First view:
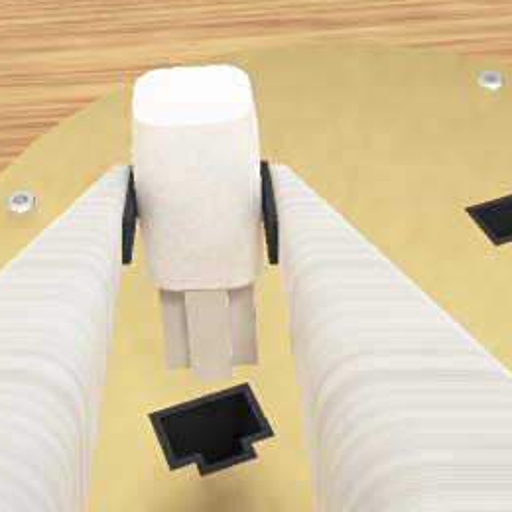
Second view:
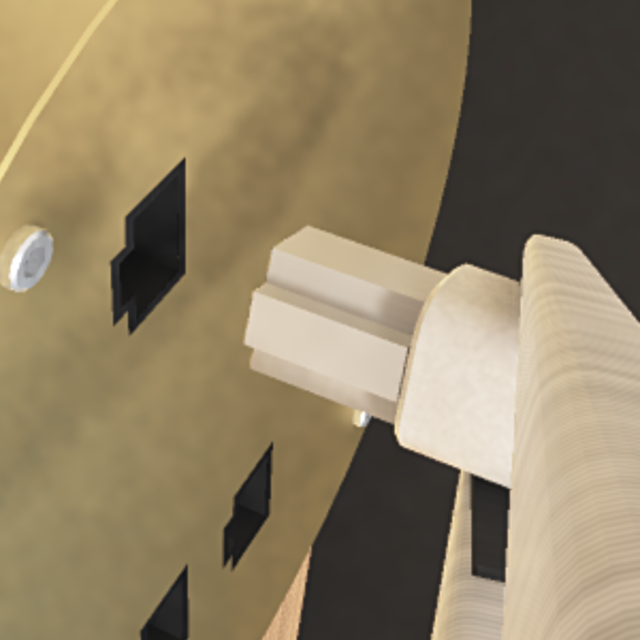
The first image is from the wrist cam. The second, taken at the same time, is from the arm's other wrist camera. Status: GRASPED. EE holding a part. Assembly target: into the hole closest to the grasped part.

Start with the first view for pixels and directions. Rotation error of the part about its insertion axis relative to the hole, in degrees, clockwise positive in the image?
+20.1

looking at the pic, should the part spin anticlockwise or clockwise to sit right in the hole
anticlockwise

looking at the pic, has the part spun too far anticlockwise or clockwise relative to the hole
clockwise

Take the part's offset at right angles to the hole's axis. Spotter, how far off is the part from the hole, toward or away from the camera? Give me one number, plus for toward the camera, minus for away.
-1 mm

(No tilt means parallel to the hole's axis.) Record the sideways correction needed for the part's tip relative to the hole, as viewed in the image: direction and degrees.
Left, 2.0°

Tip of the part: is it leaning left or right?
Right.
